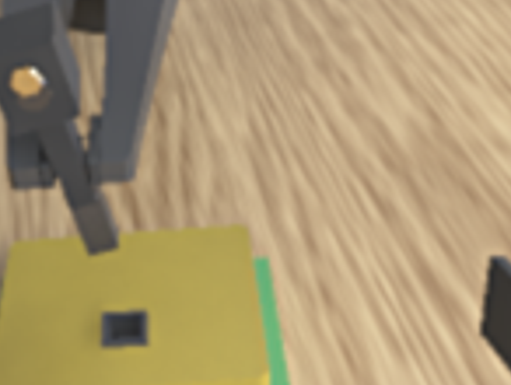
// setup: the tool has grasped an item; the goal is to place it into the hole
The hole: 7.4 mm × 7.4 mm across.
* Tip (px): [104, 243]
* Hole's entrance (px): [124, 326]
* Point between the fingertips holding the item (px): [70, 176]
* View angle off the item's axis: 54.5°
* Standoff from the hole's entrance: 18.7 mm
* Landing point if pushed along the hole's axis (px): [114, 311]
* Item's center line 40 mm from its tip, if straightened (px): [76, 61]

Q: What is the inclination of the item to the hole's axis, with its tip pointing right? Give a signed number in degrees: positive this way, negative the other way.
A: 10.8

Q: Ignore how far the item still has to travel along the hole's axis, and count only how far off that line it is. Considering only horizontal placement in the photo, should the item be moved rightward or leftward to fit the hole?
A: It should be moved rightward.

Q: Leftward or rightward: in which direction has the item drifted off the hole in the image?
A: Leftward

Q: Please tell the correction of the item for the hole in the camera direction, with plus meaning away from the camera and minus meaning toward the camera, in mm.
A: -5.3 mm

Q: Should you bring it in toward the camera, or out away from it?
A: In toward the camera

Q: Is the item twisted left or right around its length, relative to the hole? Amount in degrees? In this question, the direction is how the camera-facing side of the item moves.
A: Hard to tell from this view: somewhere between 26.0° left and 15.0° right. A closer look or another angle would help.

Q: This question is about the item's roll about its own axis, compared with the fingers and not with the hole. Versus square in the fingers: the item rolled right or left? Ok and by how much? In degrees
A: Can't tell exactly from this view: probably between 31.0° left and 9.0° right. A closer look or another angle would help.

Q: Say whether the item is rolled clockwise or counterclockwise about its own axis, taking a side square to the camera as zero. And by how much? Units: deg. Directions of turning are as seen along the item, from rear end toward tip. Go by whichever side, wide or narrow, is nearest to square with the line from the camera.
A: Can't tell exactly from this view: probably between 38.0° clockwise and 2.0° counterclockwise. I'd look again from closer, or from another side.
